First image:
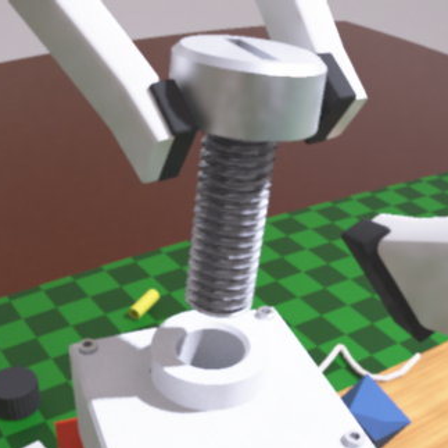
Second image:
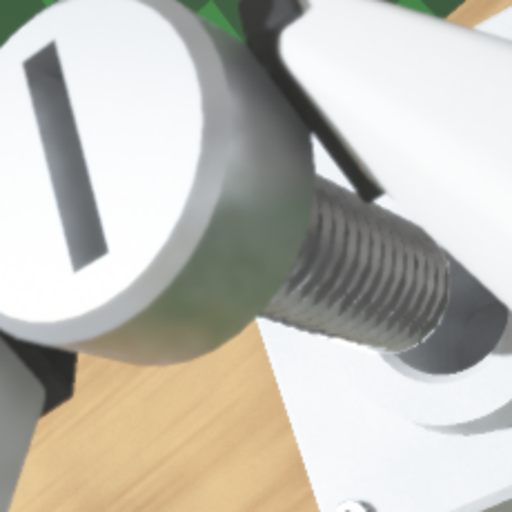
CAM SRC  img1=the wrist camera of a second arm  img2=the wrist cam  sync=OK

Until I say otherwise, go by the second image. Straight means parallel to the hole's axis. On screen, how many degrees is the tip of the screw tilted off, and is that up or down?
2°, up

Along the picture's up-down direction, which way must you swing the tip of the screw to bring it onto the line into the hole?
Downward

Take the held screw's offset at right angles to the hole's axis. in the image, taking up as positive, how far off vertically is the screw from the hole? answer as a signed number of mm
-0.8 mm

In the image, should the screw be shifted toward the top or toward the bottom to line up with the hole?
Toward the top

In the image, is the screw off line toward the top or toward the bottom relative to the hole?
Toward the bottom

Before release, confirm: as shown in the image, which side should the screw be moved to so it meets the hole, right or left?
Right

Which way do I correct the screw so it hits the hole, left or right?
right

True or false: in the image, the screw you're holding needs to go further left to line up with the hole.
False

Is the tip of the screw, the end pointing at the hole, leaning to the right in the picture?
Yes

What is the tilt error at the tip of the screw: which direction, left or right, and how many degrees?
Right, 5°

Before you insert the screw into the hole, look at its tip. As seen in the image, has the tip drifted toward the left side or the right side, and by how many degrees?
The right side, 5 degrees
